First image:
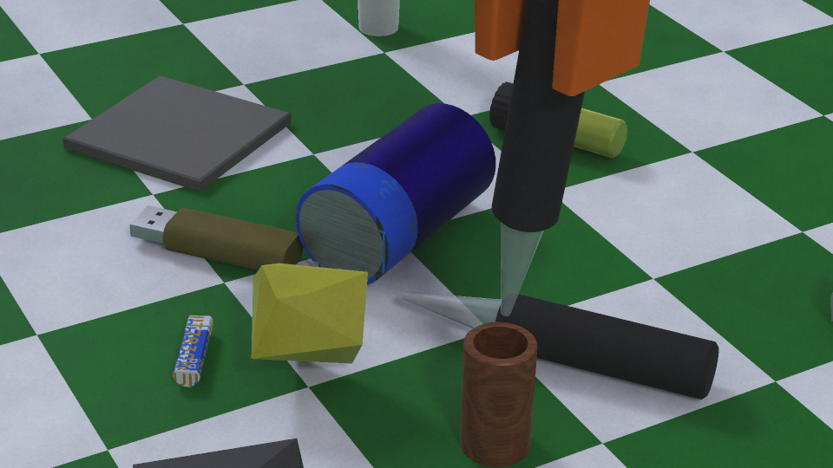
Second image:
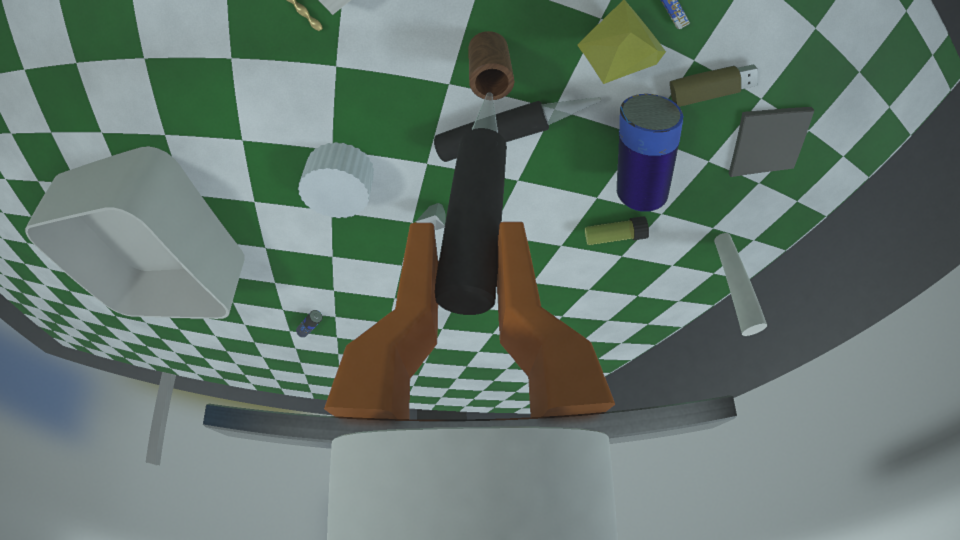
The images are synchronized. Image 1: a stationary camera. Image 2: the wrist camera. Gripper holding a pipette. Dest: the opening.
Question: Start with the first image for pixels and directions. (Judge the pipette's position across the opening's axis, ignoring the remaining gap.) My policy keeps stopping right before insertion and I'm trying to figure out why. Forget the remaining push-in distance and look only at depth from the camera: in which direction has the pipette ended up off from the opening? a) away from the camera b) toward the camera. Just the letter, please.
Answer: b

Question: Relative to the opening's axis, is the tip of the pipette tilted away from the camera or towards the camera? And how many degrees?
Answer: away, 3°

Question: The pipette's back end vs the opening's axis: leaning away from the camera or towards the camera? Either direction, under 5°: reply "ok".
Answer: ok

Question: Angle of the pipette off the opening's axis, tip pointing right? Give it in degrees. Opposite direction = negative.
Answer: -6

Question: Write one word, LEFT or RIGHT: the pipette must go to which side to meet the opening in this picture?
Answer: LEFT

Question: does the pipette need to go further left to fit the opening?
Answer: yes

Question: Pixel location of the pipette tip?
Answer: (505, 313)

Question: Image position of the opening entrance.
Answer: (500, 342)

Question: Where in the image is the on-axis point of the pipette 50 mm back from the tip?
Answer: (538, 143)

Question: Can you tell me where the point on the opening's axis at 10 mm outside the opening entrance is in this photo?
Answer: (502, 309)

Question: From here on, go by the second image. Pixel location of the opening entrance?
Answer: (491, 82)

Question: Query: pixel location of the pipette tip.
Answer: (489, 94)

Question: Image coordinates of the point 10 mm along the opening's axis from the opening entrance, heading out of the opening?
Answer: (493, 95)

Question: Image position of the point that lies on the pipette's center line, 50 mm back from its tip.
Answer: (477, 187)

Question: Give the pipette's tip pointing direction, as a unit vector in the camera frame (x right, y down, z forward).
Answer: [0.10, -0.86, 0.50]

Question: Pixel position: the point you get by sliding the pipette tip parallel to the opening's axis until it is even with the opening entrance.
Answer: (488, 82)

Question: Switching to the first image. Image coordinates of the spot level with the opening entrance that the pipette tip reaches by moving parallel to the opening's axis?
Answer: (503, 345)
